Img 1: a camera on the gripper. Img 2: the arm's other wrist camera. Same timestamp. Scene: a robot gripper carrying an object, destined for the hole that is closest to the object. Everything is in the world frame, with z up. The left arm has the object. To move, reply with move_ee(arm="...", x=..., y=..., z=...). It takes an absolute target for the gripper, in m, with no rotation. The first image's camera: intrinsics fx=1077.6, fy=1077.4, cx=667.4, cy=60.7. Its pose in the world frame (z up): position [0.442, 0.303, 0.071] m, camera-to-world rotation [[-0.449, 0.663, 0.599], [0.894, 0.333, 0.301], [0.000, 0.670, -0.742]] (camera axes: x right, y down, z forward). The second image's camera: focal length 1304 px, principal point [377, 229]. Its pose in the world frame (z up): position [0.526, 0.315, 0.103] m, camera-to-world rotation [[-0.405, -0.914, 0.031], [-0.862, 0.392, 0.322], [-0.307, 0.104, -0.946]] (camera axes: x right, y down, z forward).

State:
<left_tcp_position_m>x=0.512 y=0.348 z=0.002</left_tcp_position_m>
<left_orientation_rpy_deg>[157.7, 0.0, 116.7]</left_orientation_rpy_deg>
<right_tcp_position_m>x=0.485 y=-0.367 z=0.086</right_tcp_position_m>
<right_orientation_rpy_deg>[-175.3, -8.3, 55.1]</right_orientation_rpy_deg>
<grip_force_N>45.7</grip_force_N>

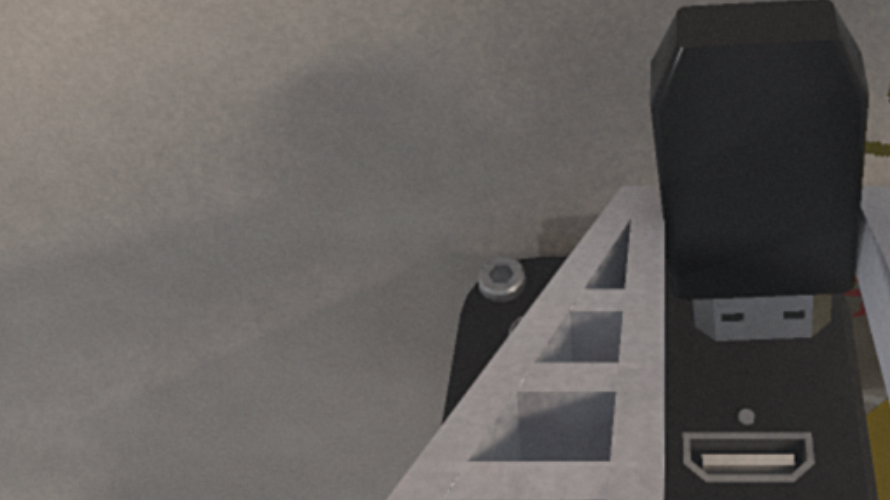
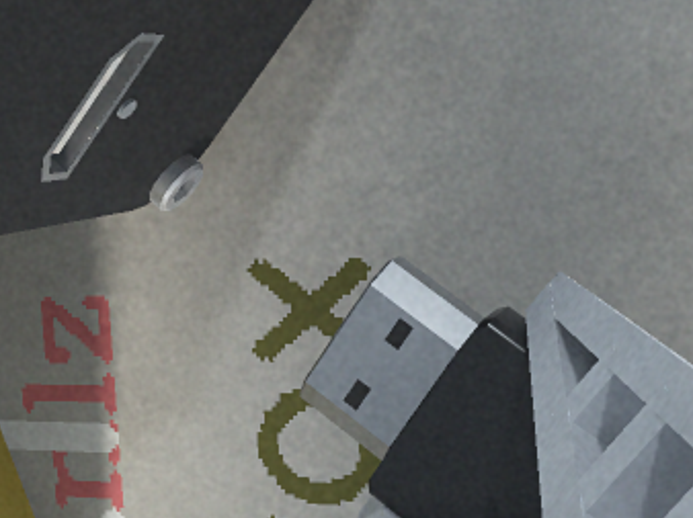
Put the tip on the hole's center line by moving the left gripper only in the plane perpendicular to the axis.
move_ee(arm="left", x=0.512, y=0.348, z=0.002)
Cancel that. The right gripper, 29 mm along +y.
move_ee(arm="right", x=0.485, y=-0.338, z=0.086)
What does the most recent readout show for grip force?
45.7 N
